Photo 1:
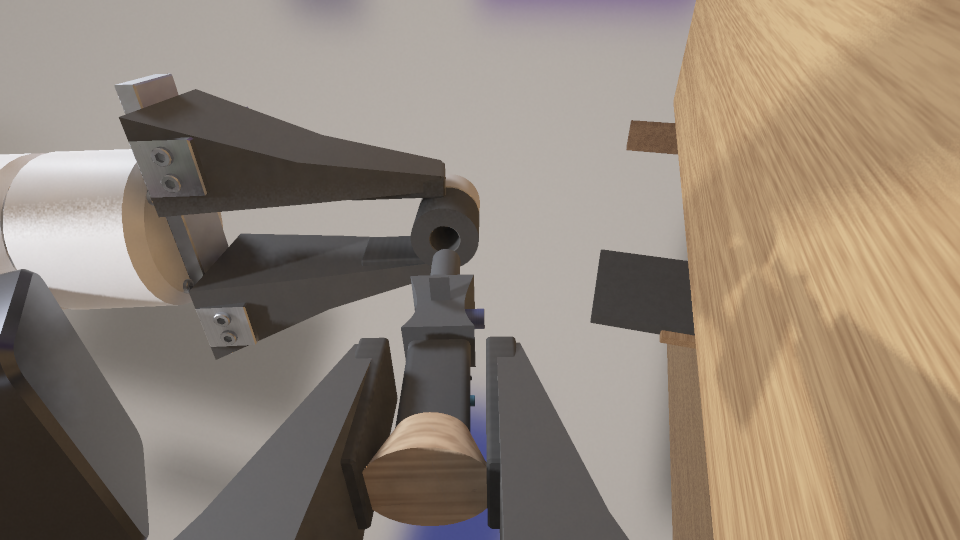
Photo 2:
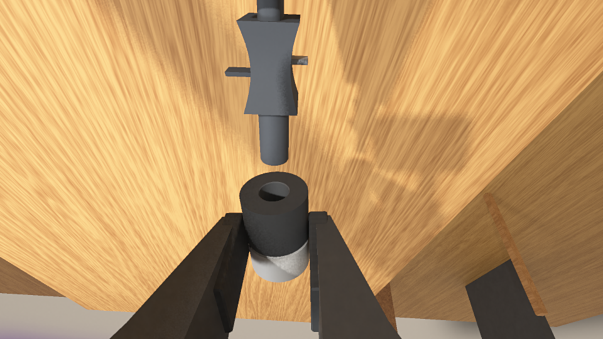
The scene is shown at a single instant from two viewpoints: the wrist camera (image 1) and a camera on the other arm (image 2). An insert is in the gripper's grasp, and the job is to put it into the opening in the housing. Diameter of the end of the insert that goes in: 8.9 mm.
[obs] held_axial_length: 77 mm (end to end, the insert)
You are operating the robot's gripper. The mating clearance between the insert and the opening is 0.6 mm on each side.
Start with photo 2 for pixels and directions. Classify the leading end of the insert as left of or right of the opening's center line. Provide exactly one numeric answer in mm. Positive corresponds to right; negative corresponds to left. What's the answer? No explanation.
1.3
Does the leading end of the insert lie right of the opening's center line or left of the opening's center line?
right
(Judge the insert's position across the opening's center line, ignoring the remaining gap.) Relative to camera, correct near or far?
Near
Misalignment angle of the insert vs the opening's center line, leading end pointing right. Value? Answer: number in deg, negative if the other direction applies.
-4
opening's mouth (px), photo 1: (444, 240)
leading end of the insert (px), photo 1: (446, 260)
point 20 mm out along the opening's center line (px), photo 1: (439, 269)
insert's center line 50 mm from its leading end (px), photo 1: (437, 377)
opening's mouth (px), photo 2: (273, 191)
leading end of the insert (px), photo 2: (274, 158)
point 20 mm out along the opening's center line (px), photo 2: (268, 138)
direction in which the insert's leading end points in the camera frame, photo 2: [-0.03, 0.84, 0.55]
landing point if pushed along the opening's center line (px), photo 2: (277, 188)
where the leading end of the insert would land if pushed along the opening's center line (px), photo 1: (449, 242)
